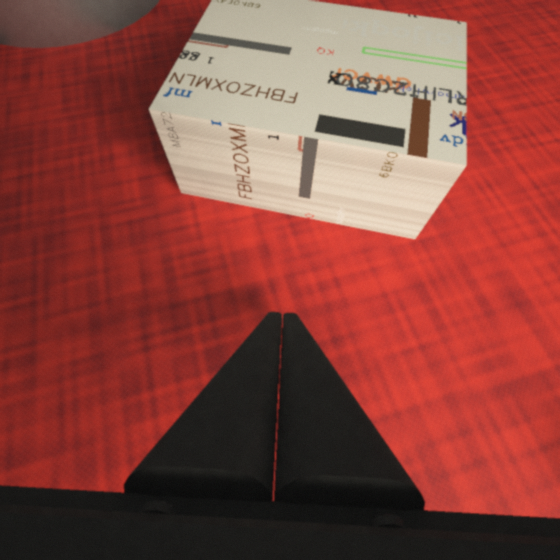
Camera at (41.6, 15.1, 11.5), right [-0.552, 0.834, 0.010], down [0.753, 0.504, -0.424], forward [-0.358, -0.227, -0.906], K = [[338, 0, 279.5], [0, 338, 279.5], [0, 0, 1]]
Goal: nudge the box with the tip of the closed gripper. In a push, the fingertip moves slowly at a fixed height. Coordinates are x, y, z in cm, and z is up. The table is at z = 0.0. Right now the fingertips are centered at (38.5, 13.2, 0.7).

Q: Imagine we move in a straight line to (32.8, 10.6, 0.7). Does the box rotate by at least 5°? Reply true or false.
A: false

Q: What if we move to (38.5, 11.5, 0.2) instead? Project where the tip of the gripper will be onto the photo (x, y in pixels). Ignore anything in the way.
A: (241, 298)
